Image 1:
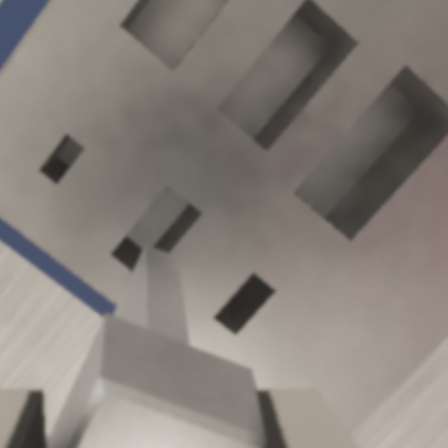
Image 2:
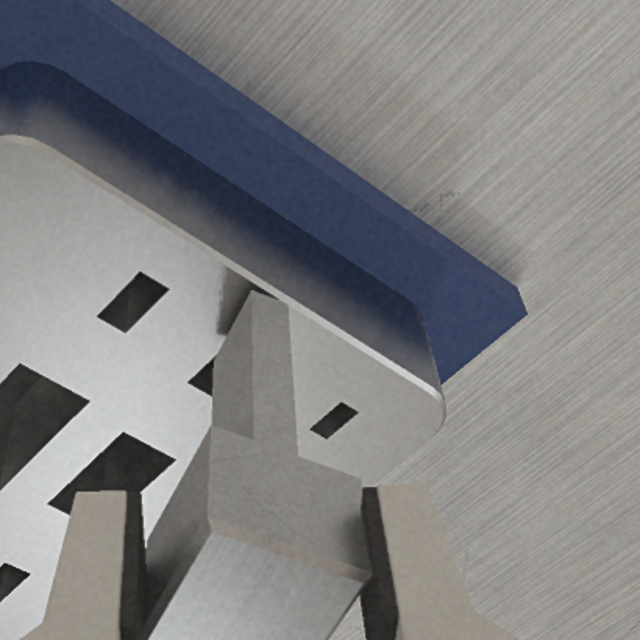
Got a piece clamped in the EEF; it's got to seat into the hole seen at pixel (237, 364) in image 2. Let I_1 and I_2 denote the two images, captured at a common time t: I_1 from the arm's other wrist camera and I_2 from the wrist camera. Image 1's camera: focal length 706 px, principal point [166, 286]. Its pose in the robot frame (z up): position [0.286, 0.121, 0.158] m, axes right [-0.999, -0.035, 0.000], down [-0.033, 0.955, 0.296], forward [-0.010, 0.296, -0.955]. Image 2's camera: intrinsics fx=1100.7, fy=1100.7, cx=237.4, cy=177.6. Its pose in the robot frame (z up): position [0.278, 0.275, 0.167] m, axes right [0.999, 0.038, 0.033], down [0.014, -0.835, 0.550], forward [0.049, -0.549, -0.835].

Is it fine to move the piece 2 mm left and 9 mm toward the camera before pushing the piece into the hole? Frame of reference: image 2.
Not yet. That move goes the wrong way. Swing the piece's back end 7° away from the camera, pivoting on its tip. Twist it 15° clockwise, as seen from its back end. Move the piece 2 mm left and 9 mm away from the camera. Then guide it straight in.
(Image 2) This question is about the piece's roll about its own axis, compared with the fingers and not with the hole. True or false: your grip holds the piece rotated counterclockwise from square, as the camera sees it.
False
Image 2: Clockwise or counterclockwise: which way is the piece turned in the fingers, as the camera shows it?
clockwise
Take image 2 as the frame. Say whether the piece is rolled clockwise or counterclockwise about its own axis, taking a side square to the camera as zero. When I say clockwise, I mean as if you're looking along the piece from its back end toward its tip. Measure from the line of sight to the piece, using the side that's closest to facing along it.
clockwise
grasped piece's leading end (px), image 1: [145, 285]
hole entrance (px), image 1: [155, 234]
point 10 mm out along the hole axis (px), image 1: [154, 247]
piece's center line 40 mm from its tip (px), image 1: [148, 407]
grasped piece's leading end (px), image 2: [250, 332]
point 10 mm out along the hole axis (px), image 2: [239, 408]
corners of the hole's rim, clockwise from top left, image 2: [186, 382], [250, 322], [289, 345], [225, 404]
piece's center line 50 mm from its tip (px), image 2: [253, 575]
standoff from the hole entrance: 2 mm
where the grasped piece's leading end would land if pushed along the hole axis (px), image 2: [249, 322]
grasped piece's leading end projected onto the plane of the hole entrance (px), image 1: [145, 281]
